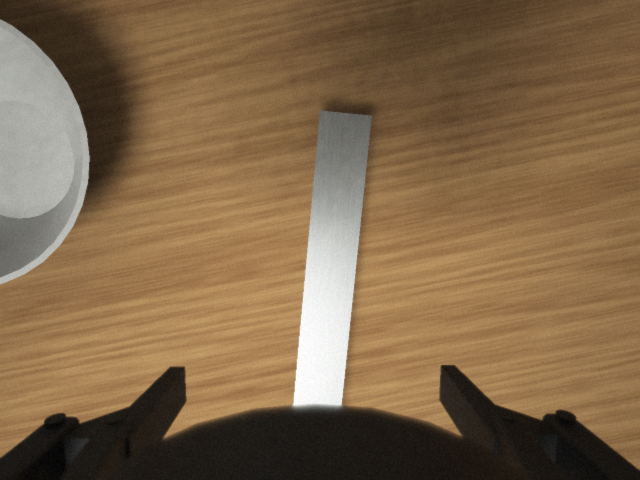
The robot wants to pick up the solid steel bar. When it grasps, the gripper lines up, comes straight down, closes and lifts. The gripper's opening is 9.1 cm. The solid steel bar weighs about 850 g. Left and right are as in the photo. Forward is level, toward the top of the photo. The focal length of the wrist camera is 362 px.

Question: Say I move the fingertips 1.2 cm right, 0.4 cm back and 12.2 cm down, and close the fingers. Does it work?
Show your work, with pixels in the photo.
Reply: Open fingertips: (265, 299) and (396, 299)
Their height above the table: 0.5 cm
Way in: clear.
The fingers overlap it by 0.8 cm from their tips.
Width at the pads: 3.4 cm
Once gripped, the pads press on it about 5° from head-on.
Weight: about 850 g
Center of mass: (326, 303), 0.2 cm horizontally from the middle of where it's gripped
The pads can hold that.
Answer: Yes

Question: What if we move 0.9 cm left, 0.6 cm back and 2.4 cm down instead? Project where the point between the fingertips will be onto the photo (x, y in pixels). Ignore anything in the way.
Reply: (292, 368)

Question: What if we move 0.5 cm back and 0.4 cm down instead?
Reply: (312, 390)

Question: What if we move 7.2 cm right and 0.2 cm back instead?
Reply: (512, 386)

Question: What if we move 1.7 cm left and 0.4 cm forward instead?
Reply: (265, 373)

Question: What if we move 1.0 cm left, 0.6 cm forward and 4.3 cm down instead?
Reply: (291, 325)

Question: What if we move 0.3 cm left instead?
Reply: (305, 383)

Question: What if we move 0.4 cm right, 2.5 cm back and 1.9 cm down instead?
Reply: (323, 418)

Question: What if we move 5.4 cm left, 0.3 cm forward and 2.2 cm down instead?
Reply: (183, 352)
